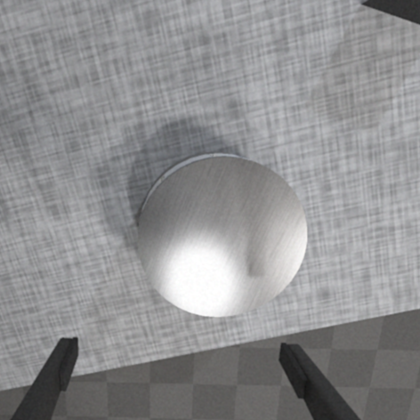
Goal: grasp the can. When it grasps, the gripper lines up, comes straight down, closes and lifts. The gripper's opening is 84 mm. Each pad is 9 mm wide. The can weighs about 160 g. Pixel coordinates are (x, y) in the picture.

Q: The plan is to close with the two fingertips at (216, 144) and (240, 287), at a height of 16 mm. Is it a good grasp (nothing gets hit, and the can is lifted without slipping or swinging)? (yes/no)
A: no
